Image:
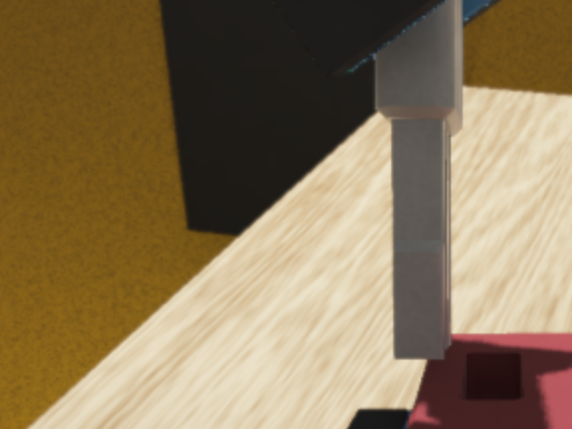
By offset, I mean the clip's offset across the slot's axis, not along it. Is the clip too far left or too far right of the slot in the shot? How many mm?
Left, 7.9 mm
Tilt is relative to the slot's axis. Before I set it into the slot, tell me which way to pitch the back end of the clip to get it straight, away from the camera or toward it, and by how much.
Toward the camera by 8°
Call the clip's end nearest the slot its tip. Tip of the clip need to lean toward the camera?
No
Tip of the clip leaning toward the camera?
Yes
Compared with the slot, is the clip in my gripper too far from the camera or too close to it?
It's too far from the camera.
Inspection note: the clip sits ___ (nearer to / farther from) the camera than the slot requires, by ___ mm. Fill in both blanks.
Farther from, 4.6 mm
